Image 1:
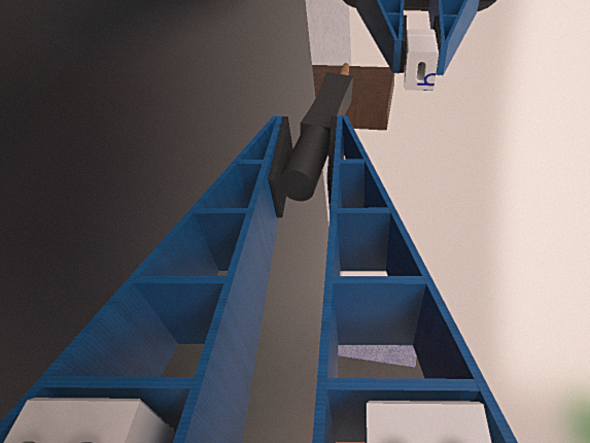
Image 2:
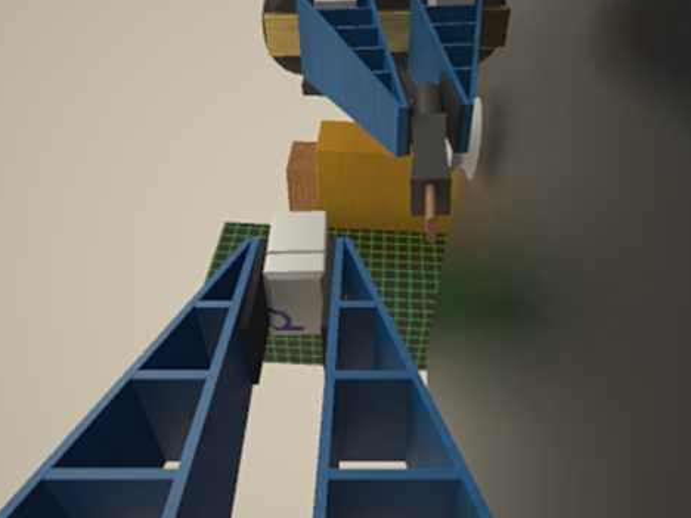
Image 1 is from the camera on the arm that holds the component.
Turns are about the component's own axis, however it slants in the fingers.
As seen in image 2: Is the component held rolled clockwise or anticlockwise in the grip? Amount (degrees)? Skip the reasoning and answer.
5° anticlockwise
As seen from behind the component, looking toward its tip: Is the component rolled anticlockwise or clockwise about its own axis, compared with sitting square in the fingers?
Clockwise
